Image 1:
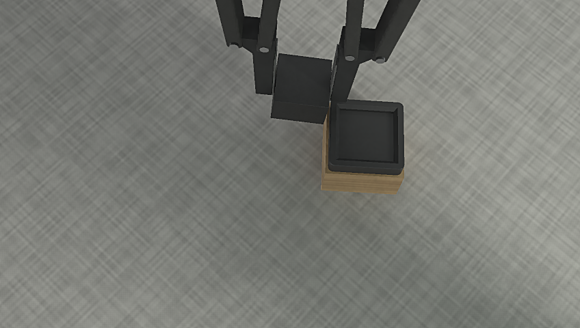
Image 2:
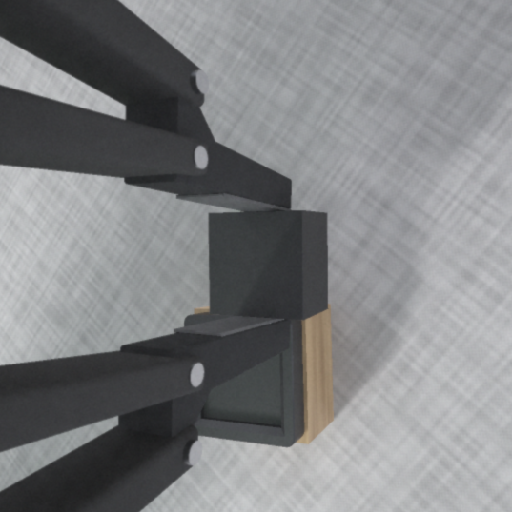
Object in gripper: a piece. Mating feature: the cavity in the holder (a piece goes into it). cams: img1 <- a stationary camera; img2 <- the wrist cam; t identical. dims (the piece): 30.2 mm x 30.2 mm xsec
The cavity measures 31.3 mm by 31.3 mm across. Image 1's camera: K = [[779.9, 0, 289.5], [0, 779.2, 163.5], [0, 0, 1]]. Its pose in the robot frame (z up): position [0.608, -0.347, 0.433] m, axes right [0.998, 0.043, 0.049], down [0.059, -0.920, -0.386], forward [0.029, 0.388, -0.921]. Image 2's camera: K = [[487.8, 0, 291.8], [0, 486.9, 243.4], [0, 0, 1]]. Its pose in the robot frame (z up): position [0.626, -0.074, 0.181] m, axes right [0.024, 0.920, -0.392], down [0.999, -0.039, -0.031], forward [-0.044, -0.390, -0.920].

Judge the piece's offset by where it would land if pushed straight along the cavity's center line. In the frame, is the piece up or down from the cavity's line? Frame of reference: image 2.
It's up from the line in the frame.
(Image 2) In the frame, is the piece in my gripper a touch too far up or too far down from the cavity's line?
up
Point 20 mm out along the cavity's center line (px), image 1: (372, 117)
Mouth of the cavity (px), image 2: (235, 378)
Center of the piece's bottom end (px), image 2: (283, 260)
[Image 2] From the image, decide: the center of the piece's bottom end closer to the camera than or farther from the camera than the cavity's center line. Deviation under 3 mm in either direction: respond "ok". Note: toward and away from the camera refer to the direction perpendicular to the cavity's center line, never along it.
Closer
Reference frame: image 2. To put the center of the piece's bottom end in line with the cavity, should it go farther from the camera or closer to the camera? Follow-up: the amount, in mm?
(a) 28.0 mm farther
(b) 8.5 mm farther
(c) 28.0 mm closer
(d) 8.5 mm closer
a
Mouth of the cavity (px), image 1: (367, 133)
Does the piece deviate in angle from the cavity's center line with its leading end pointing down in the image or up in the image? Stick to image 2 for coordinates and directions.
Up
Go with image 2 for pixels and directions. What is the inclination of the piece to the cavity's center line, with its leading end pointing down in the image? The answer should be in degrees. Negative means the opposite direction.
-3
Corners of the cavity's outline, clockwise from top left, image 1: (340, 106), (394, 110), (394, 160), (339, 156)
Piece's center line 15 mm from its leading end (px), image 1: (302, 85)
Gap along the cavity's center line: 1.0 mm
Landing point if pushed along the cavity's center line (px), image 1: (298, 98)
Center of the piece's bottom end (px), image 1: (299, 97)
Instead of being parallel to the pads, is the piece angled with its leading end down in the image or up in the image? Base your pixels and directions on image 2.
Up
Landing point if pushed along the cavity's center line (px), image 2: (285, 260)
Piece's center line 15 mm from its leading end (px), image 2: (263, 263)
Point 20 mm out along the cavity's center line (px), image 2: (202, 392)
